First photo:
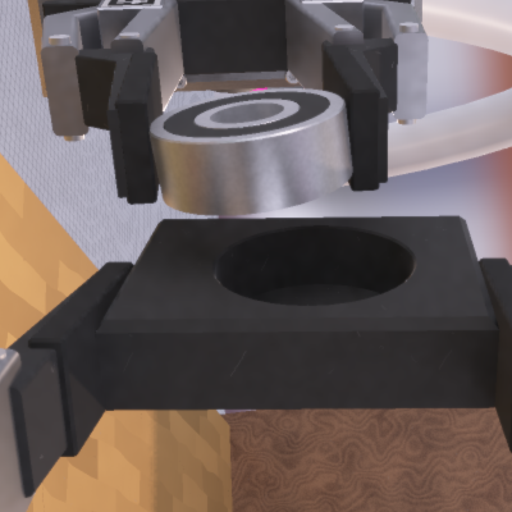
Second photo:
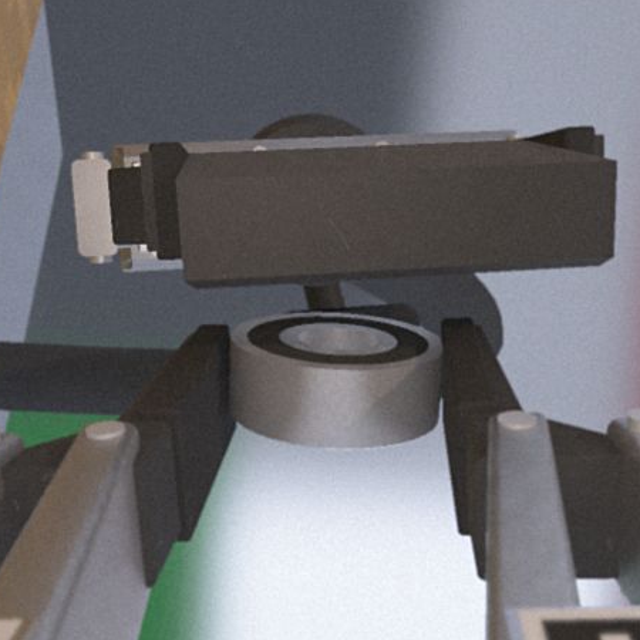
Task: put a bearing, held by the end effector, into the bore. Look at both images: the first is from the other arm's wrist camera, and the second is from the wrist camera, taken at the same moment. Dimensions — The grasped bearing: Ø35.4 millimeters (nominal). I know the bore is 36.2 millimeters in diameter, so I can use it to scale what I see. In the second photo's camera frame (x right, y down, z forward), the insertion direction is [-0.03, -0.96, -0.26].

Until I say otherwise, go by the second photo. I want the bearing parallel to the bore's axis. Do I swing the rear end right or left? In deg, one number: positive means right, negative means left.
5
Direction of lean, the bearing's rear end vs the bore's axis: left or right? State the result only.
left
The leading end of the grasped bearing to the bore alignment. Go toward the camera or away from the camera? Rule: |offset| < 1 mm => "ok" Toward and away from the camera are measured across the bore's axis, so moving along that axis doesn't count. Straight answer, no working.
away
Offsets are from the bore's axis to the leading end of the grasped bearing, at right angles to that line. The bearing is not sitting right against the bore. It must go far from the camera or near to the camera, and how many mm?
Far from the camera, by 10.0 mm.
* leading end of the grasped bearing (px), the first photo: [257, 180]
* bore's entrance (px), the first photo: [314, 261]
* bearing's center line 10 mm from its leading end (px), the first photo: [249, 127]
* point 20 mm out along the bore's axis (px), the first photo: [311, 154]
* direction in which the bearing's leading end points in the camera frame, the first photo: [0.11, 0.90, 0.43]
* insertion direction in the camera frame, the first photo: [0.02, 0.91, 0.42]
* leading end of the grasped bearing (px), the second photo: [338, 338]
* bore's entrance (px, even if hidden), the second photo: [391, 250]
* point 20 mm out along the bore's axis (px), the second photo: [394, 362]
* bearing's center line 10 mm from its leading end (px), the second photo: [335, 395]
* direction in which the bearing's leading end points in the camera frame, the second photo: [0.06, -0.96, -0.26]
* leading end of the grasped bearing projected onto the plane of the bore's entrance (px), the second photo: [335, 263]
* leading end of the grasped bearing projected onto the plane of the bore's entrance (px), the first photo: [261, 244]
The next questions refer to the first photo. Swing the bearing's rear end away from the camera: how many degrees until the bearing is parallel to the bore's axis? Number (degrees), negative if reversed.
0
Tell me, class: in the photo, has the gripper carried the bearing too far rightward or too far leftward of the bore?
It has carried it too far leftward.
